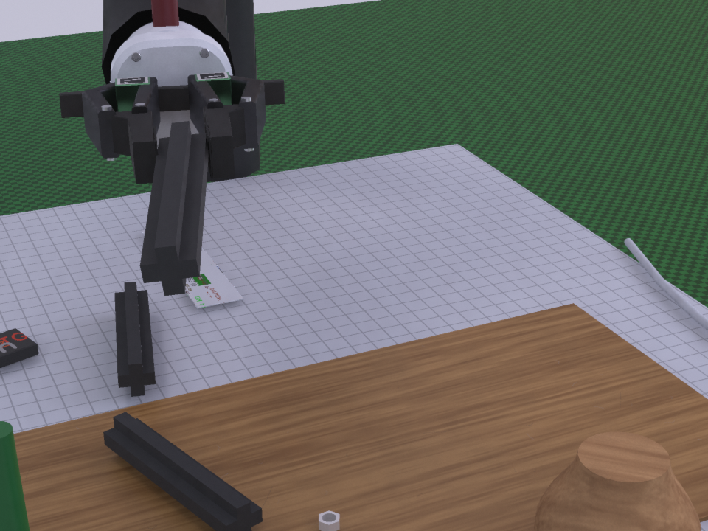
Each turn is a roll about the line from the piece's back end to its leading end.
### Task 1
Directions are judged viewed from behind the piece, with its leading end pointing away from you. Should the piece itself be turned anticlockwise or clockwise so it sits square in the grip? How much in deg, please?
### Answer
Anticlockwise, 6°
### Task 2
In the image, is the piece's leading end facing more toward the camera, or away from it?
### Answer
Toward
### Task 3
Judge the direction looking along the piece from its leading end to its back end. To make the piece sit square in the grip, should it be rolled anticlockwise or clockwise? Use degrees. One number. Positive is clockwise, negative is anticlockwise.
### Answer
6
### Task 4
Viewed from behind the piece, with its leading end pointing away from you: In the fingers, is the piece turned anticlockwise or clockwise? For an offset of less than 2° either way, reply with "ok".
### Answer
Clockwise
